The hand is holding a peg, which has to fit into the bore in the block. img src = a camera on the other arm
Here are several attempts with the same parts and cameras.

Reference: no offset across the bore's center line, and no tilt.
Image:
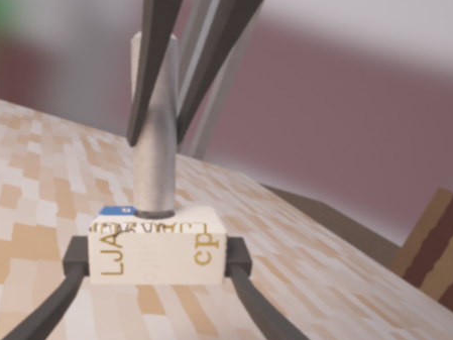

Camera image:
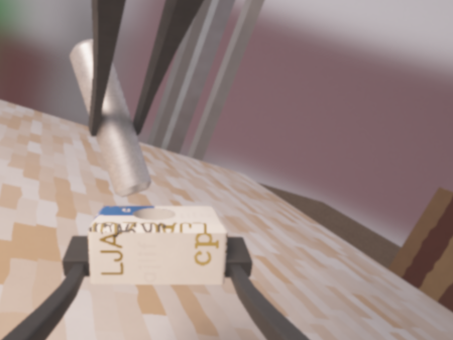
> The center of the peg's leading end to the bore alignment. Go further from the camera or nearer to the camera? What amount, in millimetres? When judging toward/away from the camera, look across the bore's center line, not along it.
nearer, 10.3 mm
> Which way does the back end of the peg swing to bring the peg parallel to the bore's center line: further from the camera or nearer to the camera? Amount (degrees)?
nearer, 17°

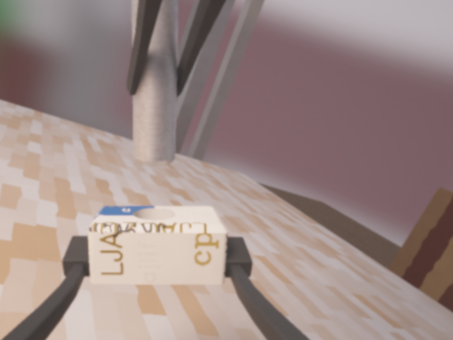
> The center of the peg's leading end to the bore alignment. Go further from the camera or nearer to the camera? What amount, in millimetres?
nearer, 4.7 mm
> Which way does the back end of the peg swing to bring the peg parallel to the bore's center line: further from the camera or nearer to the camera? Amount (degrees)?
0°

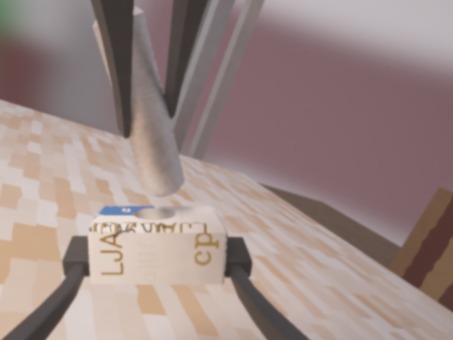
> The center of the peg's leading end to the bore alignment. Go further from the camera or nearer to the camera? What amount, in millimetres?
nearer, 2.7 mm
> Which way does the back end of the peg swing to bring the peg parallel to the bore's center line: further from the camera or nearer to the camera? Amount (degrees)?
further, 15°

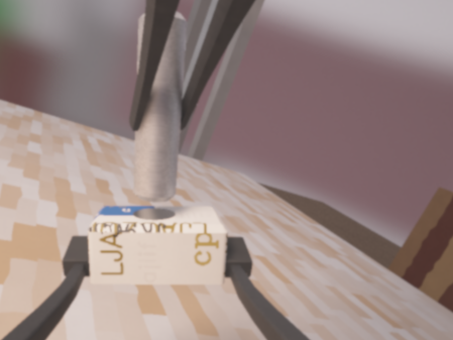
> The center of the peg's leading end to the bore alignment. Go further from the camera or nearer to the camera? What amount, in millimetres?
further, 1.9 mm
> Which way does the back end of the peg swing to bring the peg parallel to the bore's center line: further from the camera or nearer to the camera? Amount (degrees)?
0°

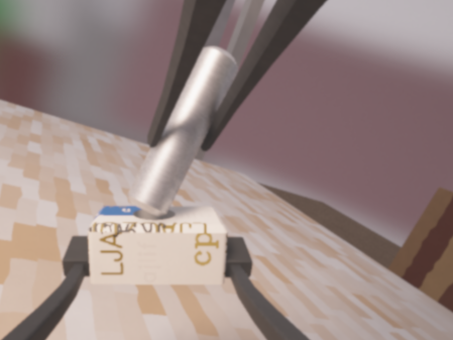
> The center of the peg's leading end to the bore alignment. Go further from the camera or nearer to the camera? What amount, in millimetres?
further, 6.4 mm
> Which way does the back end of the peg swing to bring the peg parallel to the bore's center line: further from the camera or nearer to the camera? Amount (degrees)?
nearer, 15°

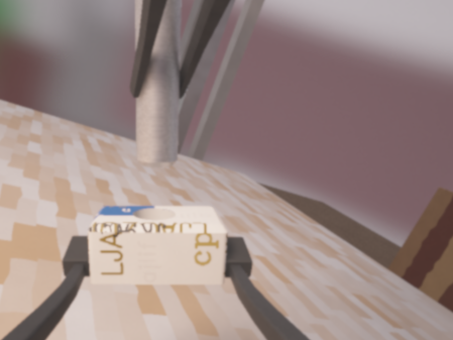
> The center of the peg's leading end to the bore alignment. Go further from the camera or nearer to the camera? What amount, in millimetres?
nearer, 6.3 mm
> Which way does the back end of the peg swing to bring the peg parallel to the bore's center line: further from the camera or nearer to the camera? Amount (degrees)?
0°

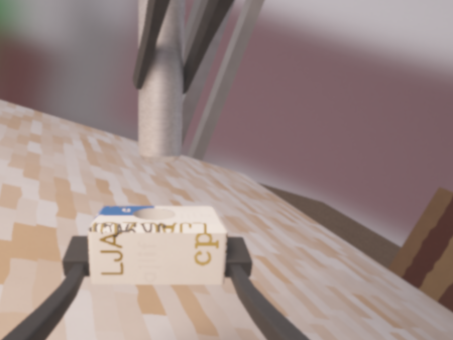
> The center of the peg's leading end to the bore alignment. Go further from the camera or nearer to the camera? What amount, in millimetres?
nearer, 2.7 mm
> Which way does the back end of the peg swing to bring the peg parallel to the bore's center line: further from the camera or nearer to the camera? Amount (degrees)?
nearer, 4°
